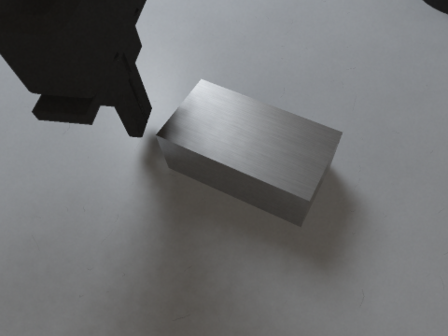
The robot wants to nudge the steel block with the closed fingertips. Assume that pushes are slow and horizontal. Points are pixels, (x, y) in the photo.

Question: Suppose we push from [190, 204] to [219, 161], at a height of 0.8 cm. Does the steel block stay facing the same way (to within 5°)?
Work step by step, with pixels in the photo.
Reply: In the photo, it goes mostly up.
The center of mass is at [249, 151]. Projected to the push's height, it's at [250, 159].
The push's line passes left of the center of mass.
Pushing up, left of the center of mass, turns it clockwise.
Answer: No.
